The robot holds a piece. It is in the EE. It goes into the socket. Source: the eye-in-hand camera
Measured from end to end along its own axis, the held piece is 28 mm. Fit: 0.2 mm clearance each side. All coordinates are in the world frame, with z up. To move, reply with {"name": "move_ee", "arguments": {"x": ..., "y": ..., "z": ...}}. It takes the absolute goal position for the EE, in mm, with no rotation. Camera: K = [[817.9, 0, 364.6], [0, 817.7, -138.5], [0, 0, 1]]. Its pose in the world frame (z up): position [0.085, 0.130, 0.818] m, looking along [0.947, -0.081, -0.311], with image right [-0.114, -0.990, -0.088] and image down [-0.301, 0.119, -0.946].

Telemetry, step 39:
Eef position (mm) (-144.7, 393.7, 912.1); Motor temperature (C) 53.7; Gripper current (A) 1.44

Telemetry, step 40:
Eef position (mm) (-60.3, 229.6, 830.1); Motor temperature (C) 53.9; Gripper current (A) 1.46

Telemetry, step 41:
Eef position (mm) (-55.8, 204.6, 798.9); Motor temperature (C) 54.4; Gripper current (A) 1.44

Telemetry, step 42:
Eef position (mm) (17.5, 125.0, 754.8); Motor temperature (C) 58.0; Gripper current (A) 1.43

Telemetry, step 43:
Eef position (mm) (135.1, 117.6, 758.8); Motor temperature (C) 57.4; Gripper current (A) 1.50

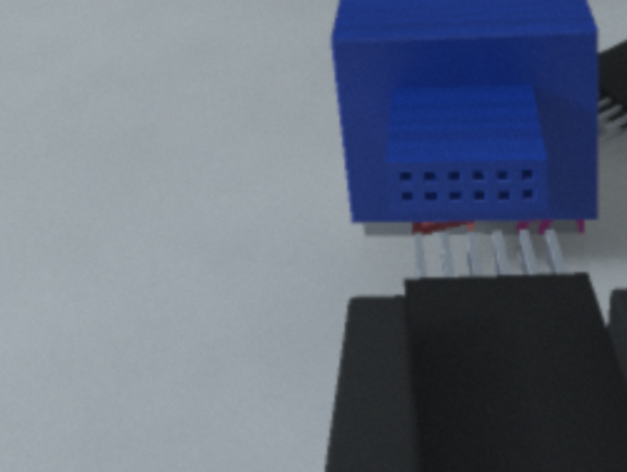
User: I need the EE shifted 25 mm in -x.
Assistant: {"name": "move_ee", "arguments": {"x": 110.1, "y": 117.6, "z": 758.8}}

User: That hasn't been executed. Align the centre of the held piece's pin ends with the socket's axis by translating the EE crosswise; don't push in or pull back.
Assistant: {"name": "move_ee", "arguments": {"x": 135.3, "y": 118.9, "z": 759.5}}
